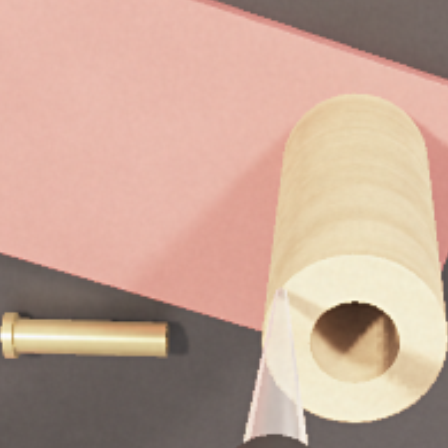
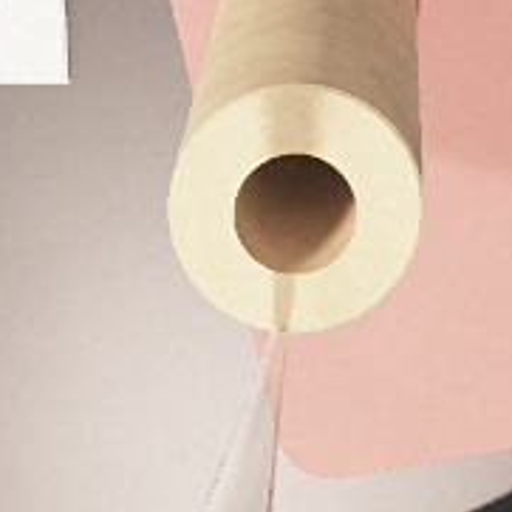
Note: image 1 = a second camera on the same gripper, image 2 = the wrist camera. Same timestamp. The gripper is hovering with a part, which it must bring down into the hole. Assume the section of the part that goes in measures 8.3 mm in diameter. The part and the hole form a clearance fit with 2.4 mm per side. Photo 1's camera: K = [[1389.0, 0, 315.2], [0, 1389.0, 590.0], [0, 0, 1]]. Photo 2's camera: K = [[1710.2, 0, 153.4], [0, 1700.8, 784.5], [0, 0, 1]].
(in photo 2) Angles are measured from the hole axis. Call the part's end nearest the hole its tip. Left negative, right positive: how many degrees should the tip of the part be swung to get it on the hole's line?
-3.3°
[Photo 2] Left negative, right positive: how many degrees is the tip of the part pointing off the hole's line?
3.3°
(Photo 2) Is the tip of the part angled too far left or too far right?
Too far right
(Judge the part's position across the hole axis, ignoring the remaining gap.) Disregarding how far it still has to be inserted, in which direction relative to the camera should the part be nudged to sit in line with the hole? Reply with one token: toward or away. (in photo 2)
toward
